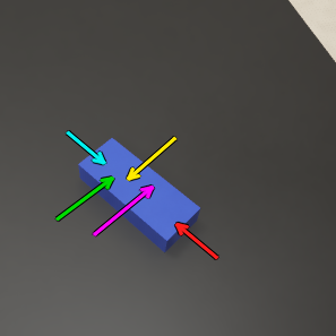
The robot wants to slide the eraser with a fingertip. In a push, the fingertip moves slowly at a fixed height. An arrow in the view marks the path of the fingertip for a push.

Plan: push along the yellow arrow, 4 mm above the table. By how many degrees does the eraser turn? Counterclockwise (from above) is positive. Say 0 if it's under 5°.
23
